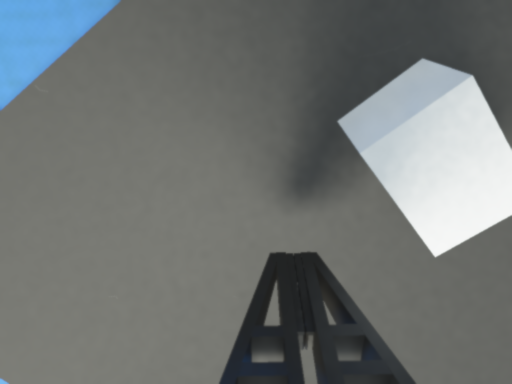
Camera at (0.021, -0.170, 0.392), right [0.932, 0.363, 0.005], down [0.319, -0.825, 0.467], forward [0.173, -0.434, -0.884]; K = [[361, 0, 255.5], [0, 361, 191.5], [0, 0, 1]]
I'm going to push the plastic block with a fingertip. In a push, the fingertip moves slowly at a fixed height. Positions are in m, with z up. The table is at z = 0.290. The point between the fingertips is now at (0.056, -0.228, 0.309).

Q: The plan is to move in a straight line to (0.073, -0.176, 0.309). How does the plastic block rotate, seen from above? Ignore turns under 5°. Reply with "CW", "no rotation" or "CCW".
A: CW
